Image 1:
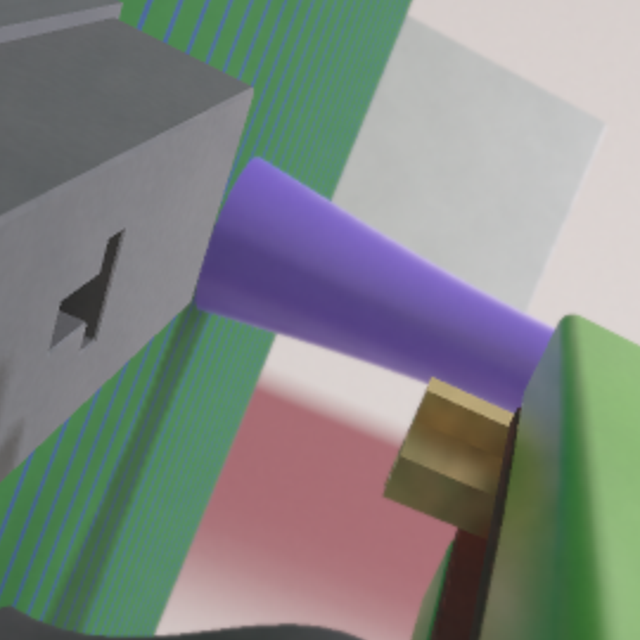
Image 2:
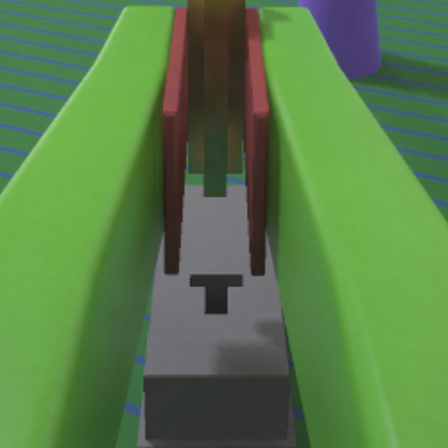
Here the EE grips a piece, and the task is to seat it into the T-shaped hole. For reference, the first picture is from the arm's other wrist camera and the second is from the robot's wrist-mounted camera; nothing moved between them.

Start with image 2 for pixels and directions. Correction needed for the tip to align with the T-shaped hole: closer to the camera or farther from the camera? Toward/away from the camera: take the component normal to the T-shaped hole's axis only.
farther
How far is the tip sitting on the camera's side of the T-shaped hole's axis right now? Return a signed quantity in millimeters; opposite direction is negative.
+2
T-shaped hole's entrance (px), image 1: (84,306)
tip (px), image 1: (401,449)
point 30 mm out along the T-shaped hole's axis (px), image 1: (482,474)
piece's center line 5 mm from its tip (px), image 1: (463,475)
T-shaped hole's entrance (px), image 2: (216,293)
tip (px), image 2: (215,180)
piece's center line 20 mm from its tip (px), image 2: (216,69)
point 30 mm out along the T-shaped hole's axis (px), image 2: (215,140)
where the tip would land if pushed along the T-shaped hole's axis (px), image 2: (215,299)
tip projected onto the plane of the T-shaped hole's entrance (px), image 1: (75,312)
